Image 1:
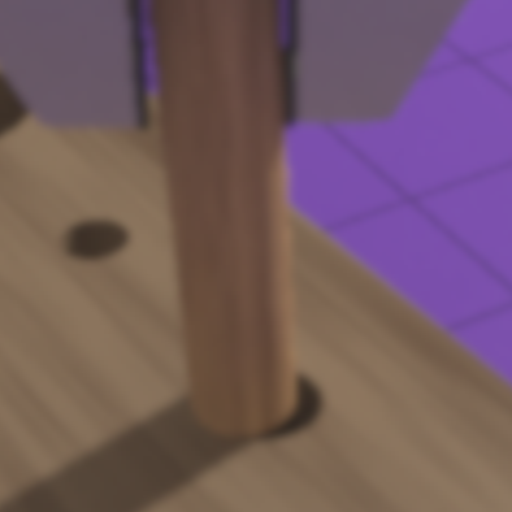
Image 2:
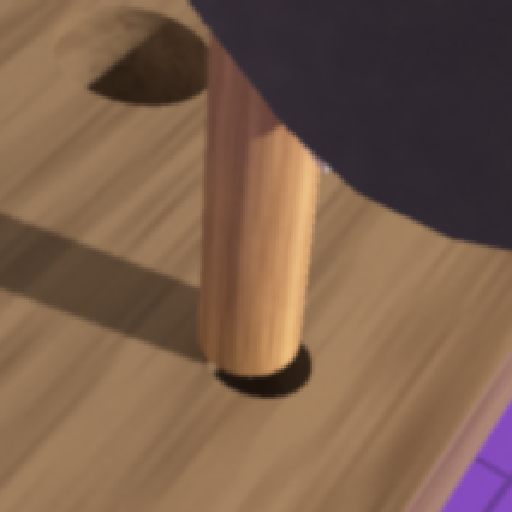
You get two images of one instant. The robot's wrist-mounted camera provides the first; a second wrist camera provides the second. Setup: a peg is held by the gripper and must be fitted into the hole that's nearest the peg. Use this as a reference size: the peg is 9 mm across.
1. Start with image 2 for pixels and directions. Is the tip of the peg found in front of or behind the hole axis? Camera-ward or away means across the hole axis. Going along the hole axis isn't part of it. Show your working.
Image 2: bottom at (248, 336), hole at (258, 358)
Image 1: bottom at (242, 396), hole at (266, 402)
Let g be the gap along the axis, d the offset away from image 2's camera, and s the offset to the right in image 2
s ≈ -1.3 mm
In image 2 it looks 1.6 mm out along the axis: 0.73 g + 0.68 d = 1.6
In image 1 it looks -2.0 mm across the axis (right is positive): -0.75 d + 0.66 s = -2.0
Solving: g = 0.8 mm, d = 1.5 mm
Answer: behind
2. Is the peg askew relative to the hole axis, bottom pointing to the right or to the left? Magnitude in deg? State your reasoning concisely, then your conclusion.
Bottom at (248, 336)
20 mm back along its center line: (262, 161)
If it were straight, that would be at (292, 151)
The difference has a component of 27.2 px to the left
At about 12.8 px/mm, that's 27.2 / 12.8 = 2.1 mm
Its upper end leans asin(2.1 / 20) = 6° that way, so its bottom points to the right
Answer: right, 6°
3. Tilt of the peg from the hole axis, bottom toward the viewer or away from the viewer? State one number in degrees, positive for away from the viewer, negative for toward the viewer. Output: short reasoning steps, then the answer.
If it were straight, the peg would be seen about 48° from end-on
It's seen about 43° from end-on
Its upper end leans 48 - 43 = 5° toward the viewer, so its bottom points away from the viewer
Answer: +5
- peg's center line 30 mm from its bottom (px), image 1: (220, 98)
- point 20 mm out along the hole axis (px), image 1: (253, 195)
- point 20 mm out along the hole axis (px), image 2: (304, 175)
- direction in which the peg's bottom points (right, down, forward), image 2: [-0.08, 0.52, 0.85]
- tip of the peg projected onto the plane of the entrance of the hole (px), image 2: (246, 343)
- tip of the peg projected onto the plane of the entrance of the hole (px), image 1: (243, 404)
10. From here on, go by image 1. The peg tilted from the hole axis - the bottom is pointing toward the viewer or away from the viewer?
away
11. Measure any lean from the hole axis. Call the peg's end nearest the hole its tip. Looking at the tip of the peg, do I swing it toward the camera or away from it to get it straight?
Toward
